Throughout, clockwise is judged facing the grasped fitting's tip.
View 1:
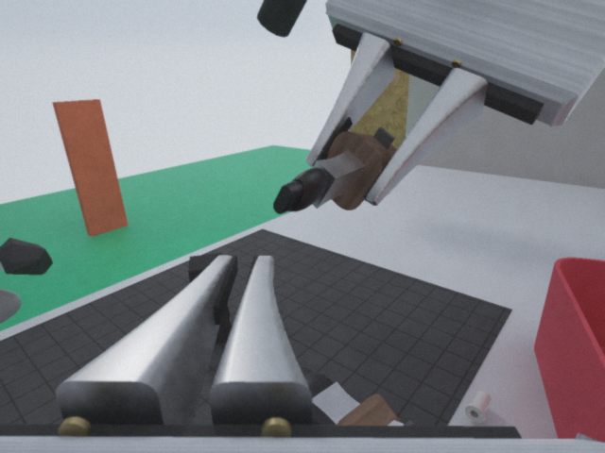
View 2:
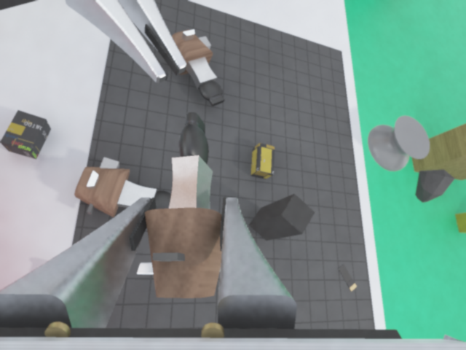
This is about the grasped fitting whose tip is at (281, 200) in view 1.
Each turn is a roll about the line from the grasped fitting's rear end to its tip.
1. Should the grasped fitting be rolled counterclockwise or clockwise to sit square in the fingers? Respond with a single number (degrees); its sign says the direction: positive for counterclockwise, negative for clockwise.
14
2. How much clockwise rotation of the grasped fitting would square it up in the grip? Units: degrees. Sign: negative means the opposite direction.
-14
